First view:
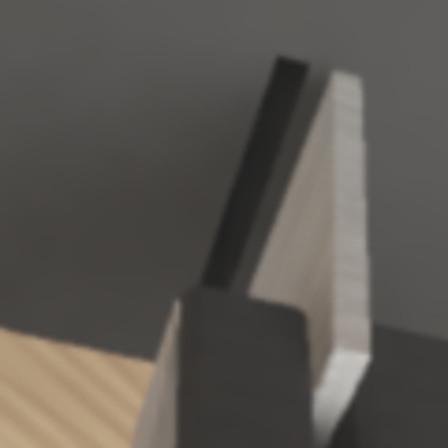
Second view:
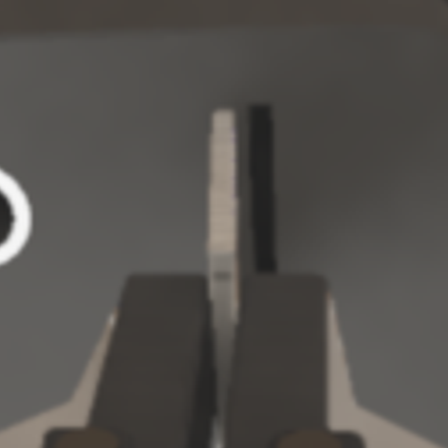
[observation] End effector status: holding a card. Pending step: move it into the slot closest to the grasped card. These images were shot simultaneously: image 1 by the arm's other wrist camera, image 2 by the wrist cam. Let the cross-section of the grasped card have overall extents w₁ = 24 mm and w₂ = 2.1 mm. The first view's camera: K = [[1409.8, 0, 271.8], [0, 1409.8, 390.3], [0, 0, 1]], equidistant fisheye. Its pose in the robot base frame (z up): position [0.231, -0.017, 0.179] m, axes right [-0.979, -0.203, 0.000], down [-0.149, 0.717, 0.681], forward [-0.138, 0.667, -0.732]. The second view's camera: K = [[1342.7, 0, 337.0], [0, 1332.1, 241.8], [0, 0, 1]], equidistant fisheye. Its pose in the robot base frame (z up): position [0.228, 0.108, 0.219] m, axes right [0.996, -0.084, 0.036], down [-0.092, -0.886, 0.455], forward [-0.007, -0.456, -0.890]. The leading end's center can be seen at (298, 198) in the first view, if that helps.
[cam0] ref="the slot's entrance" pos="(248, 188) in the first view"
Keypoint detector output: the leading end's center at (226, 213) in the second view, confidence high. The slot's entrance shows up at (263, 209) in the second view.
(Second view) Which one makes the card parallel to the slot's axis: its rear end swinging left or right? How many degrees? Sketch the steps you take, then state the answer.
Leading end at (226, 213)
30 mm back along its center line: (225, 360)
If it were straight, that would be at (213, 360)
The difference has a component of 12.0 px right
At about 11.29 px/mm, that's 12.0 / 11.29 = 1.1 mm
Its rear end leans asin(1.1 / 30) = 2° that way, so its leading end points left
Answer: 2 degrees left
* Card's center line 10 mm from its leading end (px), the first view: (295, 275)
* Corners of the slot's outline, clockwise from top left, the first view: (277, 54), (311, 63), (224, 307), (193, 300)
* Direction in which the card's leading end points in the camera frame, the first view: [0.03, -0.67, 0.74]
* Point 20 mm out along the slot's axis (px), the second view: (260, 300)
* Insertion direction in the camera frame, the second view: [-0.04, -0.45, 0.89]
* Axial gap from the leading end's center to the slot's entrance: 0.2 mm
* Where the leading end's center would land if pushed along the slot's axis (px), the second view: (226, 213)
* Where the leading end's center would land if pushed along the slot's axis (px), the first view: (298, 197)
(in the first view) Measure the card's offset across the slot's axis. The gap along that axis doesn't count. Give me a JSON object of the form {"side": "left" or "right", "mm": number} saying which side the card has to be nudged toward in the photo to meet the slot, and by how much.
{"side": "left", "mm": 3.9}
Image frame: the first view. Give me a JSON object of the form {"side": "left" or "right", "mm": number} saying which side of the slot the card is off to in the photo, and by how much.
{"side": "right", "mm": 3.9}
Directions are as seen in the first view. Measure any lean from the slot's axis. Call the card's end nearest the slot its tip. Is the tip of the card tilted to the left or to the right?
The tip is tilted to the right.
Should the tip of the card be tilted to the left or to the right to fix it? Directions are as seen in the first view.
The tip should be tilted to the left.
